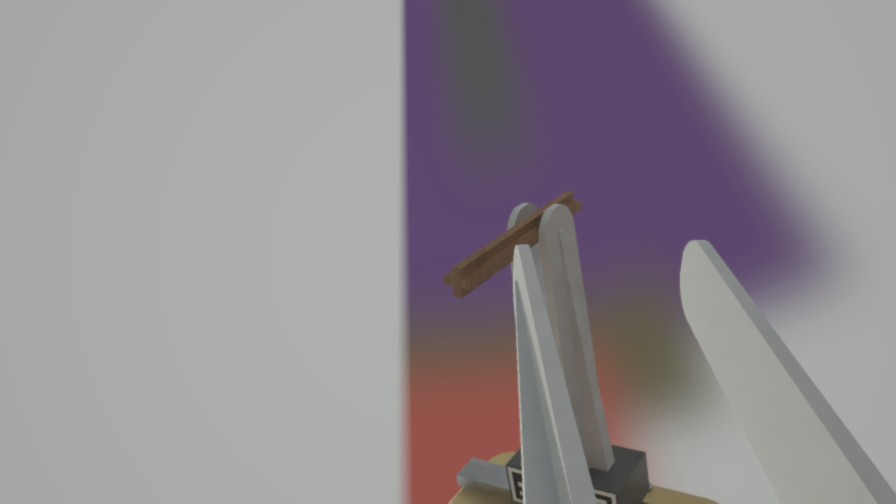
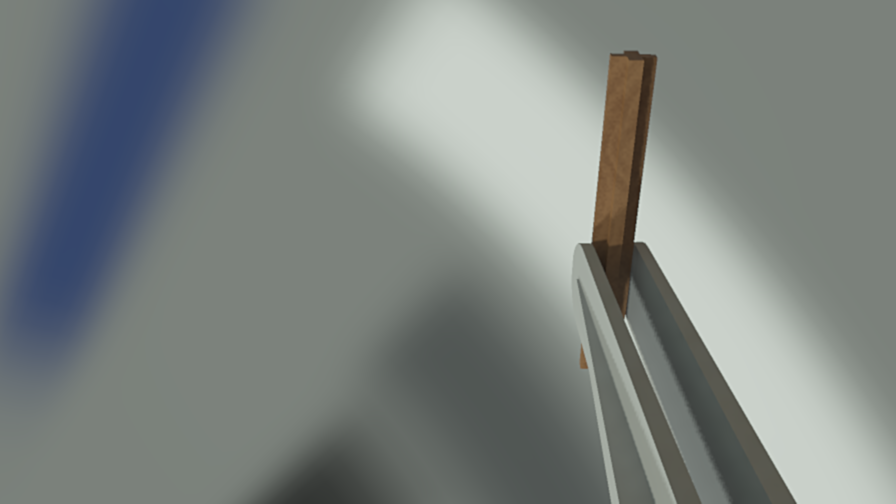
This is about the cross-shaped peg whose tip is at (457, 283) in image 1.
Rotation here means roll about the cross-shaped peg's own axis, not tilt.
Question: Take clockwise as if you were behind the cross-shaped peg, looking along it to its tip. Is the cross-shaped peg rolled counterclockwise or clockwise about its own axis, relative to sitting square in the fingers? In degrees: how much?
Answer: counterclockwise, 6°
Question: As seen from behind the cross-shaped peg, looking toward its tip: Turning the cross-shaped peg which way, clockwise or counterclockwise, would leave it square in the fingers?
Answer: clockwise
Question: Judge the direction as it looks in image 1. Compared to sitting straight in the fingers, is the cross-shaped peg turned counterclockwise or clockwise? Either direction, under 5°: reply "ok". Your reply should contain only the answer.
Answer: clockwise
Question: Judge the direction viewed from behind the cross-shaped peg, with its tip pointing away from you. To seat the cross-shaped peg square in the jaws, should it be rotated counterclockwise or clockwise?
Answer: clockwise
